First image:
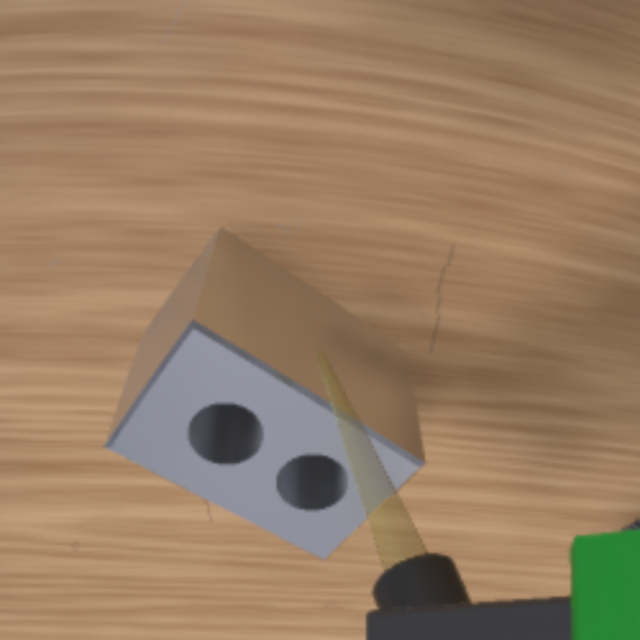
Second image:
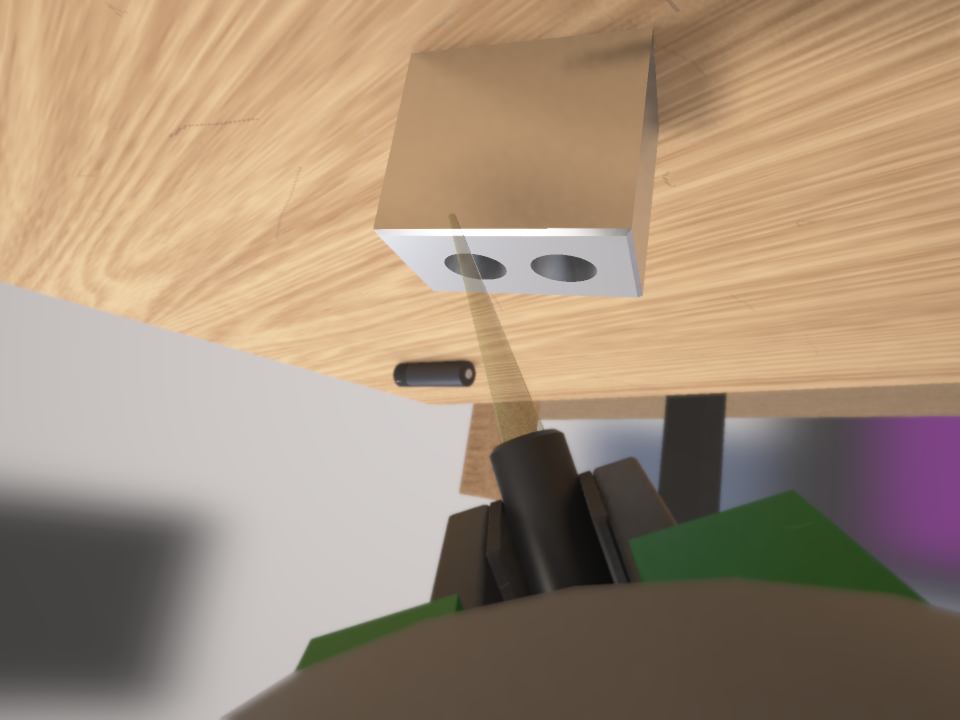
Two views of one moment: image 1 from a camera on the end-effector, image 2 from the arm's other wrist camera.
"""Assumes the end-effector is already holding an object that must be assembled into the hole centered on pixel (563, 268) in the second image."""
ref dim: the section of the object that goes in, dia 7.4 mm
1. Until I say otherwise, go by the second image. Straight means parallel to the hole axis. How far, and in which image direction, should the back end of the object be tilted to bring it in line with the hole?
26° to the left
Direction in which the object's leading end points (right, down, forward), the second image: [-0.29, -0.91, 0.29]
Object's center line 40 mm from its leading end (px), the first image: [400, 547]
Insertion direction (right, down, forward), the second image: [0.15, -0.96, 0.24]
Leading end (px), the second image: [451, 215]
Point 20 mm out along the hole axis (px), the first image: [313, 554]
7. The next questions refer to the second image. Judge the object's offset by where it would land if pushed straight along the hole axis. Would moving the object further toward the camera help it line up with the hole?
No
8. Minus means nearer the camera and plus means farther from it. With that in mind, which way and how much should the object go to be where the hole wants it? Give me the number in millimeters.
+17.8 mm
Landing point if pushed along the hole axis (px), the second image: [452, 213]
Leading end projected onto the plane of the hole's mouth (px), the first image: [319, 351]
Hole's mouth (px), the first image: [312, 483]
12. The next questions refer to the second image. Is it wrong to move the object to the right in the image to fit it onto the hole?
No
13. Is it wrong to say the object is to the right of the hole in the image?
Yes
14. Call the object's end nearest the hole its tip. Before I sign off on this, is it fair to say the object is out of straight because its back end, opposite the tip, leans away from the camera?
No
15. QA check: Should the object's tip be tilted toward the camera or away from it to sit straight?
The tip should be tilted 4° toward the camera.
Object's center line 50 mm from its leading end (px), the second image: [535, 472]
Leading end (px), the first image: [319, 352]
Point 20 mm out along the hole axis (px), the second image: [551, 357]
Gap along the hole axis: 0.5 mm
